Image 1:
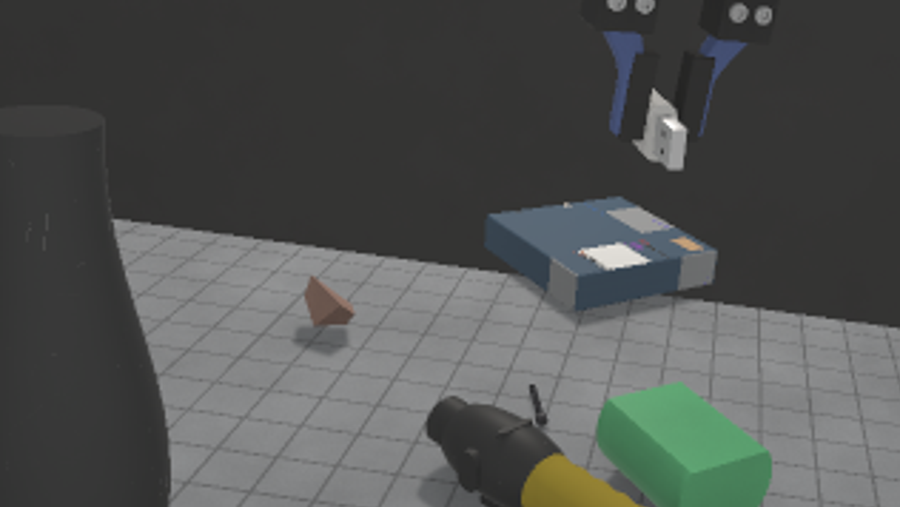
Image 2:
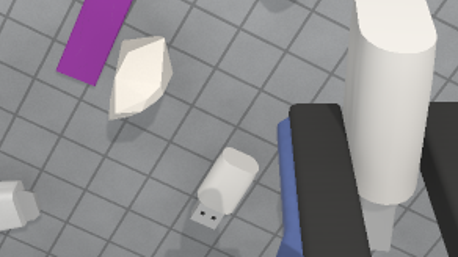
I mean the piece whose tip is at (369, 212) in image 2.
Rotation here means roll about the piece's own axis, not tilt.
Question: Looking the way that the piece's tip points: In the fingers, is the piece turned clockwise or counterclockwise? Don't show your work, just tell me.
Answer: clockwise
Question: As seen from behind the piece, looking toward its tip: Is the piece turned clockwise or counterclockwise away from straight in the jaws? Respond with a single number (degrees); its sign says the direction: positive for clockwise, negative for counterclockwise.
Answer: 6
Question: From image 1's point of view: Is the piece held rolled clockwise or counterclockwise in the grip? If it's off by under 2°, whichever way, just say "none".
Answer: counterclockwise
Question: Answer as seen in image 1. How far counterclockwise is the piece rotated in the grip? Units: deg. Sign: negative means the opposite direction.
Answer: 6
